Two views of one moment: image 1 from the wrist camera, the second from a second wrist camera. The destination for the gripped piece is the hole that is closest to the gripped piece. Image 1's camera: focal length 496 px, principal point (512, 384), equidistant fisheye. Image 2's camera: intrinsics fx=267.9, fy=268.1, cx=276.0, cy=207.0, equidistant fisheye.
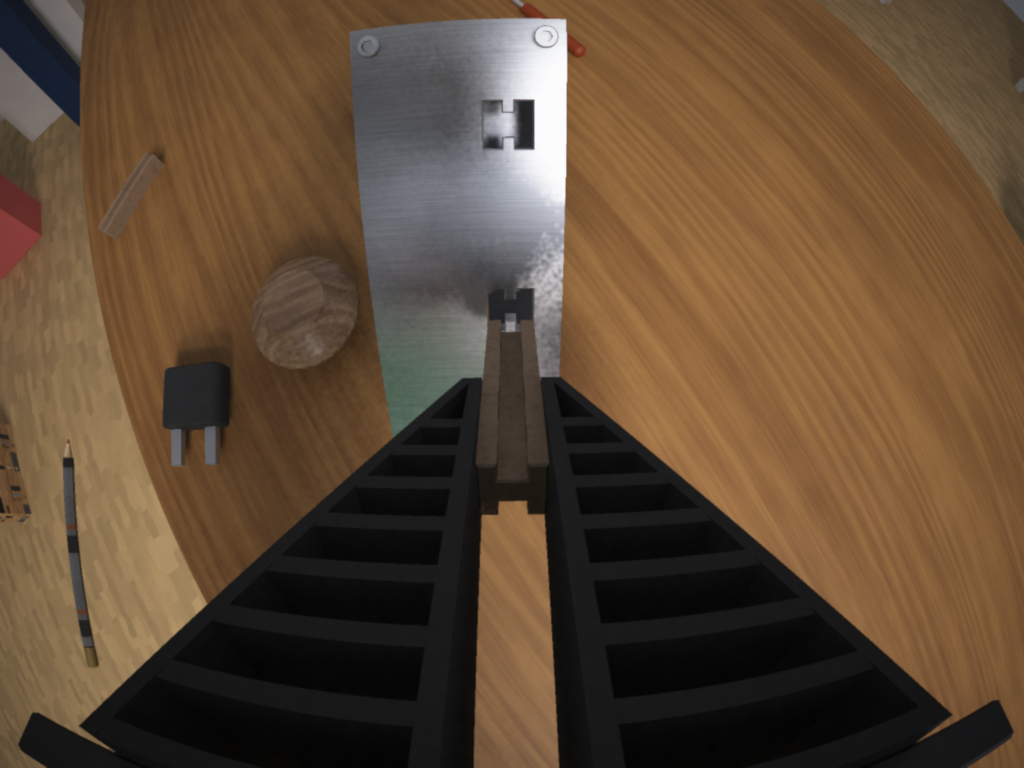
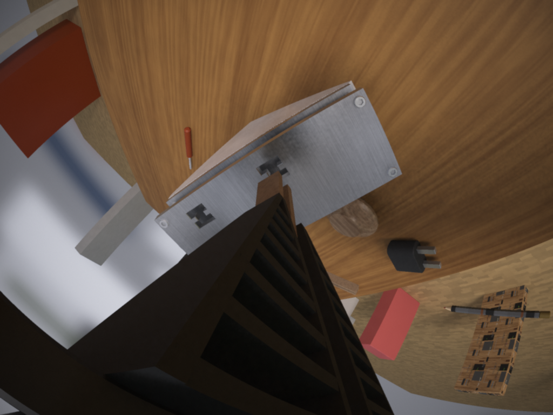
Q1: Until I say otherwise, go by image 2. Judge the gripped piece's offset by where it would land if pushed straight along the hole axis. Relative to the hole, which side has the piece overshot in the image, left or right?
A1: Right
